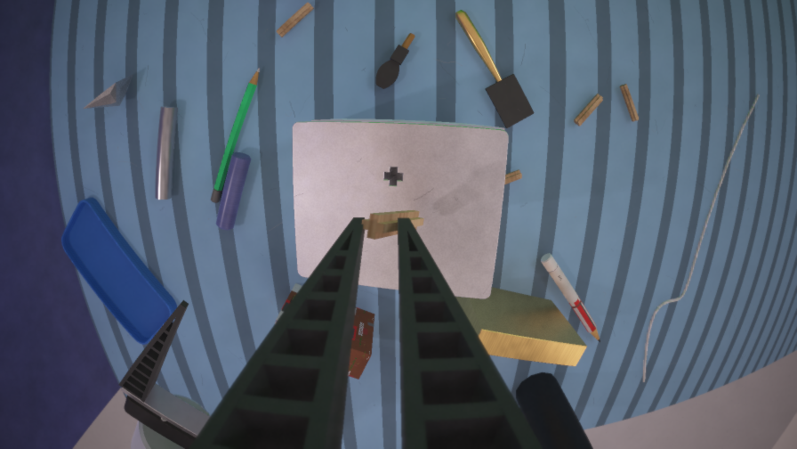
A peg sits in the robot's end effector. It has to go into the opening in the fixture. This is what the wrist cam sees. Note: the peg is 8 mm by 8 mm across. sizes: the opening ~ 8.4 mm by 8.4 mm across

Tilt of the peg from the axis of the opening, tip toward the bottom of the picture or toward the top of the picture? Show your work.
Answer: Tip at (414, 220)
30 mm back along its center line: (382, 224)
If it were straight, that would be at (401, 244)
The difference has a component of 16.7 px toward the top of the picture
At about 2.81 px/mm, that's 16.7 / 2.81 = 5.9 mm
Its back end leans asin(5.9 / 30) = 11° that way, so its tip points toward the bottom of the picture
Answer: Down
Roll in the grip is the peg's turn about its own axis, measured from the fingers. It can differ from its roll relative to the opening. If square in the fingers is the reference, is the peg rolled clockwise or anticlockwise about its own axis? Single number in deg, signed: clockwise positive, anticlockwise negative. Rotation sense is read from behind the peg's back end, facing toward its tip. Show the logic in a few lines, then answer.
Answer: Across its tip, its midline runs from (413, 229) to (416, 210)
Square in the fingers, that would run from (414, 229) to (414, 210)
So it's rolled about 9° clockwise
Answer: 9
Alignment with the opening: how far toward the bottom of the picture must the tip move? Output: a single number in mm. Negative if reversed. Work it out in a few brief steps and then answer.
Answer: Tip at (414, 220), opening at (393, 176)
Gap along the axis ≈ 12.0 mm
Pushed straight in, it lands at (418, 212)
Its miss has a component of 35.4 px toward the bottom of the picture
Scale that way ≈ 2.2 px/mm
Offset = 35.4 / 2.2 = 16.1 mm
Answer: -16.1
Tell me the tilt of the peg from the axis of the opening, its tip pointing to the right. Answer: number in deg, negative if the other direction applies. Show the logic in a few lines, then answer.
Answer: Tip at (414, 220)
30 mm back along its center line: (382, 224)
If it were straight, that would be at (401, 244)
The difference has a component of 19.5 px to the left
At about 2.9 px/mm, that's 19.5 / 2.9 = 6.7 mm
Its back end leans asin(6.7 / 30) = 13° that way, so its tip points to the right
Answer: 13
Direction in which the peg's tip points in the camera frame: [0.40, -0.07, 0.91]
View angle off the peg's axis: 21°
